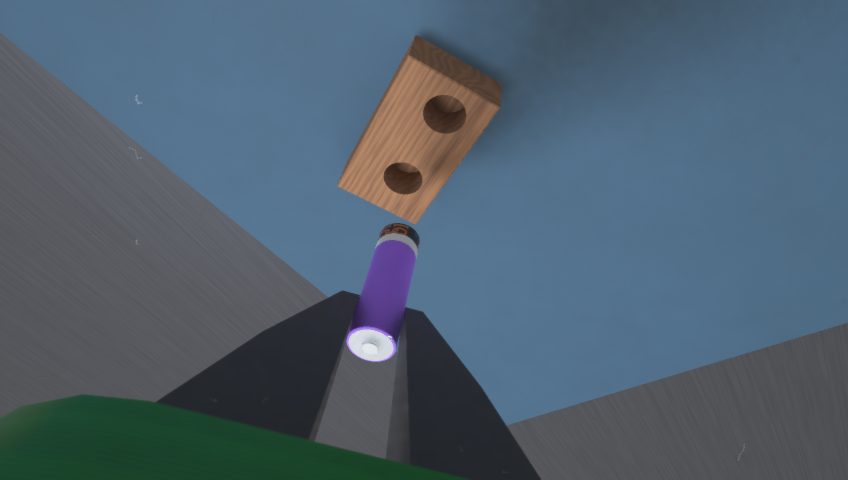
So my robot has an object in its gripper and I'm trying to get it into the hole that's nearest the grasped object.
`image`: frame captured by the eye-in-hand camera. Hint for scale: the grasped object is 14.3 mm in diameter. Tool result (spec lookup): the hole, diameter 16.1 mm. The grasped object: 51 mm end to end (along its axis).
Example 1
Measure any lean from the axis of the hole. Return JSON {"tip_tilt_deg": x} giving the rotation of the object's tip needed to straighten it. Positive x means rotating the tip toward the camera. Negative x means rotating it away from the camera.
{"tip_tilt_deg": 4.6}

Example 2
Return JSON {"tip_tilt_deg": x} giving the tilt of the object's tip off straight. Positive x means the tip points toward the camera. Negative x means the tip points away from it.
{"tip_tilt_deg": -4.6}

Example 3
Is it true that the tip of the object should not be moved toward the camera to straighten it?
No

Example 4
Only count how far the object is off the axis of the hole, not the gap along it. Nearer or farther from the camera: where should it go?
farther

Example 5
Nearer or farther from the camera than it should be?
nearer

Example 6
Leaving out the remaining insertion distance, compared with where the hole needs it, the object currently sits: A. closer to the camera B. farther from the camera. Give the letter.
A

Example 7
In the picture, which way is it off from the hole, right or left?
right

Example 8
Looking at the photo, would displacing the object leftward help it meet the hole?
Yes
